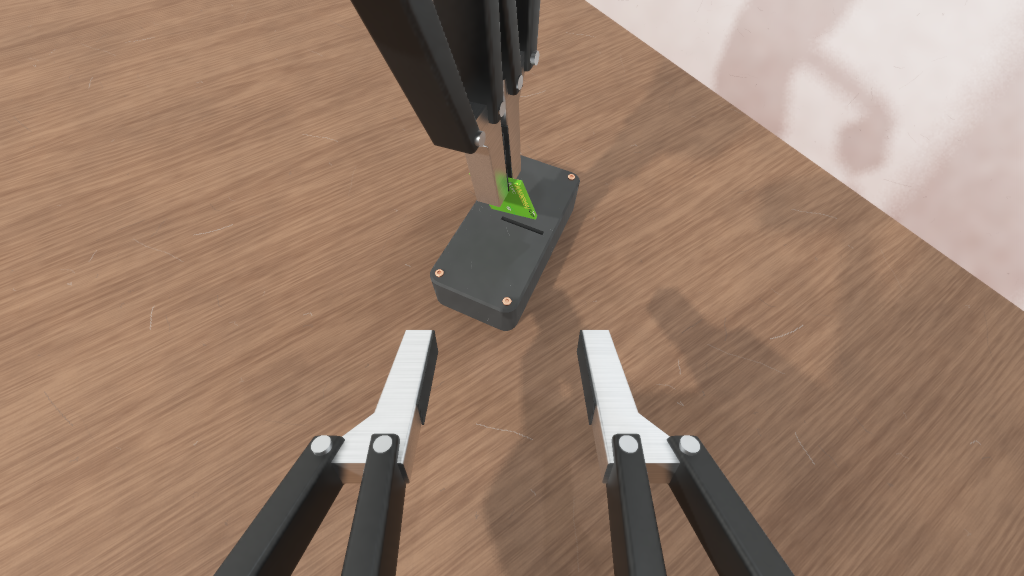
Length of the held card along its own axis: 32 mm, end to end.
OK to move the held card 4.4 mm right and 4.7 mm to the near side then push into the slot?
No. That move goes the wrong way. Swing the held card's top 15.0° right and 12.2° to the far side, pivoting on its lower end. Shift the held card 4.4 mm right and 4.7 mm to the far side. Then slide it straight in.
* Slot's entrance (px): (522, 225)
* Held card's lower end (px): (514, 212)
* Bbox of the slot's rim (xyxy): [500, 216, 544, 235]
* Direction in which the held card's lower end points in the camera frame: [0.25, 0.28, 0.93]
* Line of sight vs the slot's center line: 37.6°
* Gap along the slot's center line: 16.2 mm
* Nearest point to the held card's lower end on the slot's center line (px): (523, 205)
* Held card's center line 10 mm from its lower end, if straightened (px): (514, 198)
